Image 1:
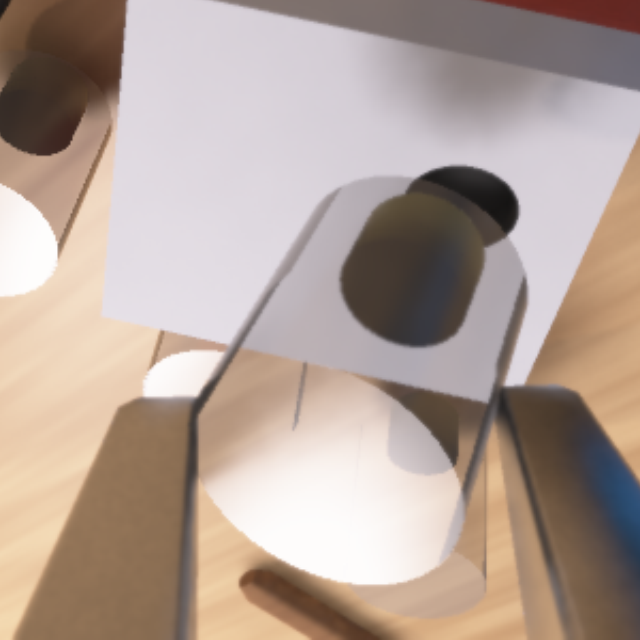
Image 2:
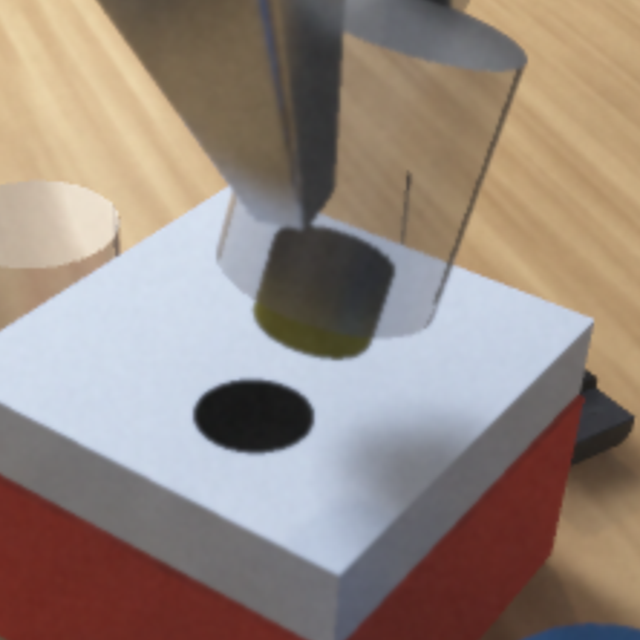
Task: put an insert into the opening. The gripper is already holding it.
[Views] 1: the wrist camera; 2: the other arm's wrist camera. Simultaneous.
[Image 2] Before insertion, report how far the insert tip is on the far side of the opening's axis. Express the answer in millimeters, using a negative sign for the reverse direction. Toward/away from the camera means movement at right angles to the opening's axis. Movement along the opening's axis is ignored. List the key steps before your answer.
Image 2: tip at (311, 329), opening at (253, 415)
Image 1: tip at (425, 243), opening at (460, 209)
Let g be the gap along the axis, d the offset away from image 2's camera, and s the offset to the right in image 2
s ≈ 5.7 mm
In image 2 it looks 9.2 mm out along the axis: 0.79 g + 0.61 d - 0.01 s = 9.2
In image 1 it looks -3.5 mm across the axis (right is positive): -0.93 d - 0.36 s = -3.5
Solving: g = 10.5 mm, d = 1.6 mm
Answer: 1.6
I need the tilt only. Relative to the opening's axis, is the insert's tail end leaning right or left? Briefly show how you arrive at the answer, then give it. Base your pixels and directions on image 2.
Tip at (311, 329)
30 mm back along its center line: (396, 56)
If it were straight, that would be at (326, 60)
The difference has a component of 71.8 px right
At about 10.67 px/mm, that's 71.8 / 10.67 = 6.7 mm
Its tail end leans asin(6.7 / 30) = 13° that way, so its tip points left
Answer: Right
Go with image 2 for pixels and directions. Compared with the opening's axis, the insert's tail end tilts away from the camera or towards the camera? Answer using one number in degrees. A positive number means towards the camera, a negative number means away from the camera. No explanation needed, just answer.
-8
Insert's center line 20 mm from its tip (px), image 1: (368, 367)
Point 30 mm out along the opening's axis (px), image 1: (452, 430)
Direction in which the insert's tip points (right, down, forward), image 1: [0.36, -0.43, 0.83]
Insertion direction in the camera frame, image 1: [0.15, -0.59, 0.79]
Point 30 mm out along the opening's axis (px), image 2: (261, 168)
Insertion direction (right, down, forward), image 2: [-0.04, 0.78, 0.63]
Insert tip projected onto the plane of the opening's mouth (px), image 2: (306, 408)
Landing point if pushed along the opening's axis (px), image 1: (429, 176)
